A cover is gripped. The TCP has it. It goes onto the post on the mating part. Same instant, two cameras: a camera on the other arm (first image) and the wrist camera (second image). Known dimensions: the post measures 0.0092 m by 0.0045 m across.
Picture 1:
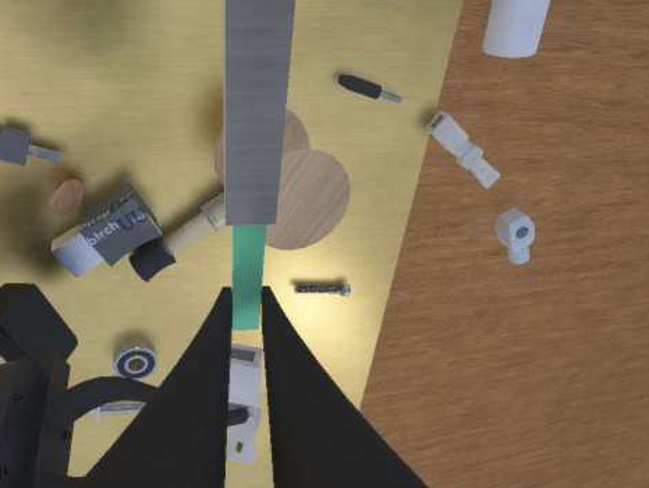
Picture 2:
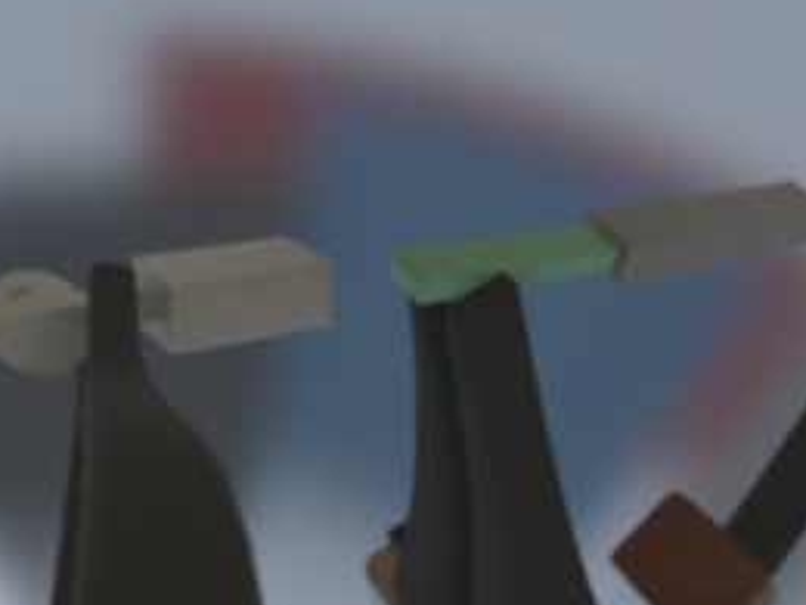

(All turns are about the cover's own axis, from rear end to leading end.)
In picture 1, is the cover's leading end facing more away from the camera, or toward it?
toward
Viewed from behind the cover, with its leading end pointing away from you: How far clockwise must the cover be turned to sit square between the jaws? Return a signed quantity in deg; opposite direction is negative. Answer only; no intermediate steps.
16.9
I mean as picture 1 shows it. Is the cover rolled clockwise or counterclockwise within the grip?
clockwise
